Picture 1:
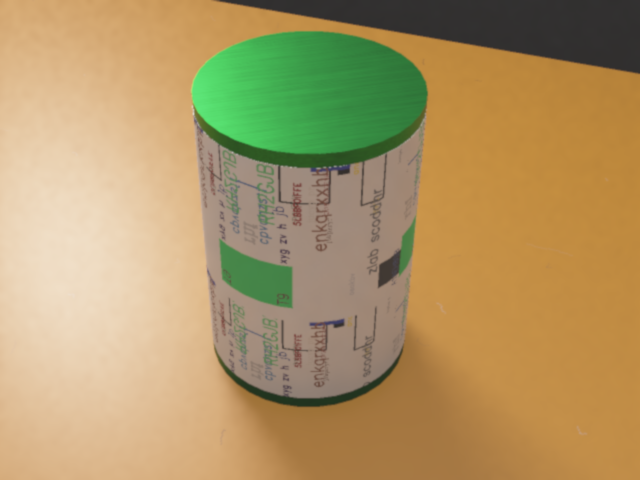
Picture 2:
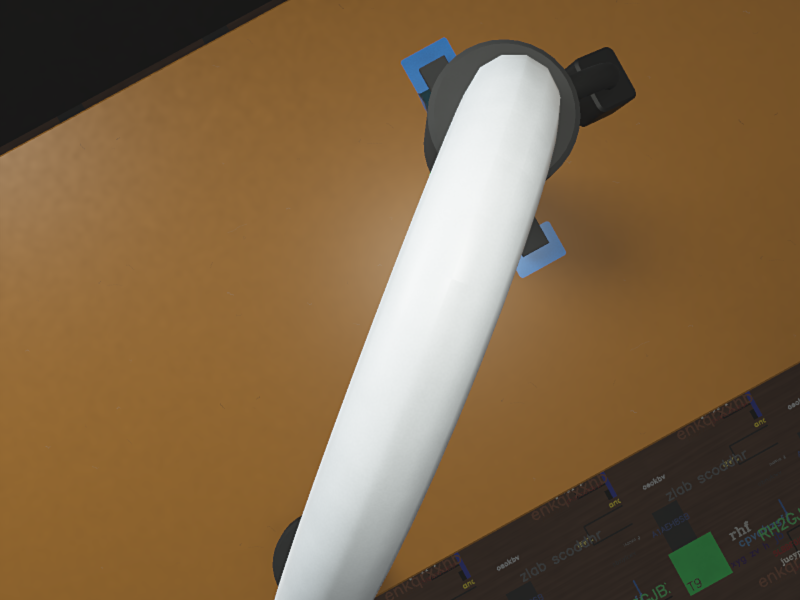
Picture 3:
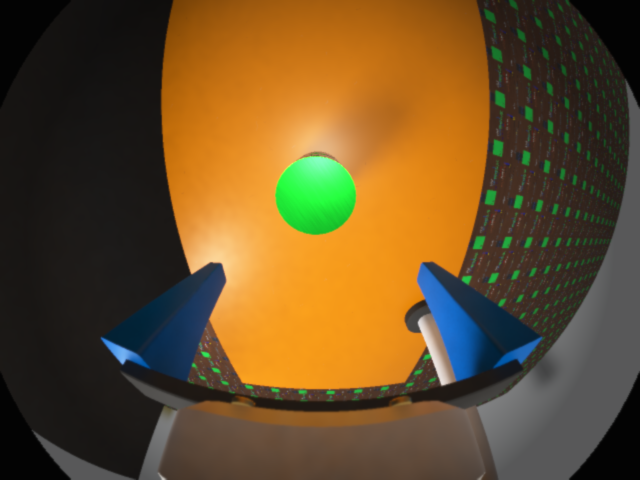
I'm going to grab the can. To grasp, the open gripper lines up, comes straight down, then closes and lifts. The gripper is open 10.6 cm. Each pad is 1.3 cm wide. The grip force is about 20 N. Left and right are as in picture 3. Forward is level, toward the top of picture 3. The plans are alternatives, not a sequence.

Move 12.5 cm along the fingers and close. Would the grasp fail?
No.

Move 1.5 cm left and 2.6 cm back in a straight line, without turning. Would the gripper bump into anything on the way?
No

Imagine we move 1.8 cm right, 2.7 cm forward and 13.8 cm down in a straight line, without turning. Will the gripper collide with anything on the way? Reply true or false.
true
